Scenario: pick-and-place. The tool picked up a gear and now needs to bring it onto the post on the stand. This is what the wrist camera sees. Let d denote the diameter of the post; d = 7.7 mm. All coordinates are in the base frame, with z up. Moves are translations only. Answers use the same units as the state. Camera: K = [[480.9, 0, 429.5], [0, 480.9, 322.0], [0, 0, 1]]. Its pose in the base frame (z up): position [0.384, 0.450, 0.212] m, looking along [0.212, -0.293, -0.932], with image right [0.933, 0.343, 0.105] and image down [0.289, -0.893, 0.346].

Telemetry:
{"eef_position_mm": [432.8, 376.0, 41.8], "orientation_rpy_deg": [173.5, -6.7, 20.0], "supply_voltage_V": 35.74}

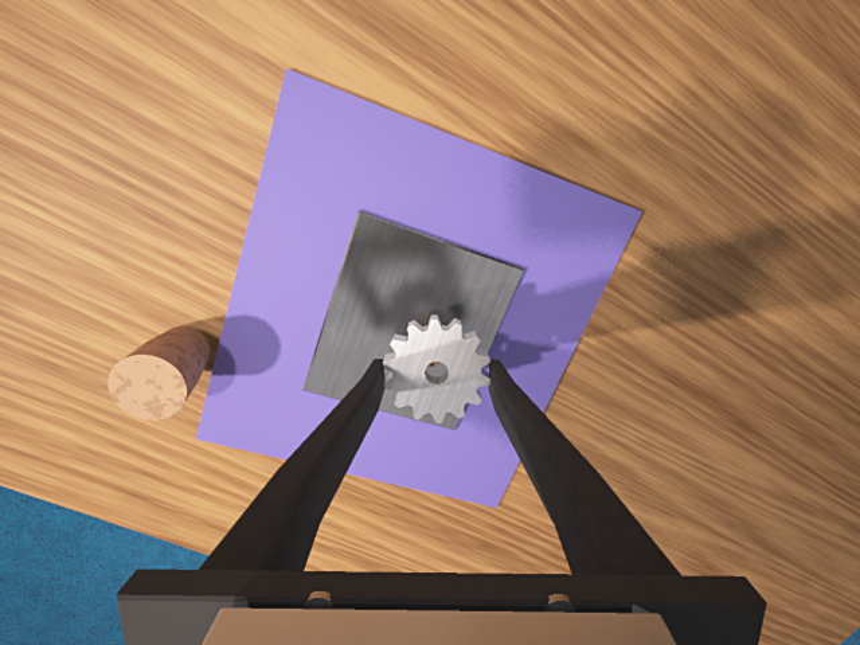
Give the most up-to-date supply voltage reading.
35.74 V
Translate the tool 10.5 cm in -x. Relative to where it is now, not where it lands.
[-105.0, 0.0, 0.0]
